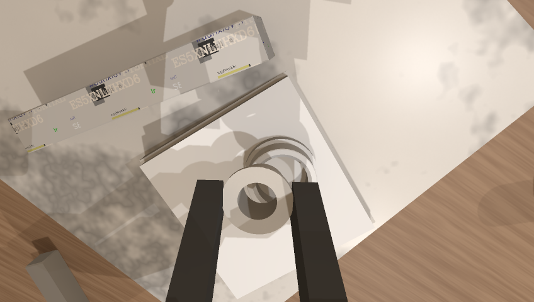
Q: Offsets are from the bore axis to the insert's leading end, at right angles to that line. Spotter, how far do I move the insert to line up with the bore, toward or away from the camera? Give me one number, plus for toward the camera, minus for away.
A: -2 mm
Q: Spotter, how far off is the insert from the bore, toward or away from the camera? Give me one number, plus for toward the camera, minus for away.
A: +2 mm
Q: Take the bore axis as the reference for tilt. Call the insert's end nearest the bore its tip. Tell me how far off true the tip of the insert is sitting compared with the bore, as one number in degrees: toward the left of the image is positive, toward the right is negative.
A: -5°
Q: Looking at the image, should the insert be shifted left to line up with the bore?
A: No
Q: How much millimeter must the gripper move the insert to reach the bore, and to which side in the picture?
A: 10 mm to the right
